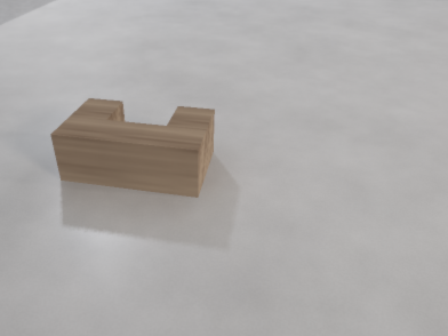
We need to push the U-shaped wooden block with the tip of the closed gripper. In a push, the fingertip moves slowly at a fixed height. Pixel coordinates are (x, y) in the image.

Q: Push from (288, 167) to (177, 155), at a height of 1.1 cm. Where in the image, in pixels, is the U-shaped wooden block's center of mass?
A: (137, 147)

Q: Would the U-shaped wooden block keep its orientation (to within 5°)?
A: Yes
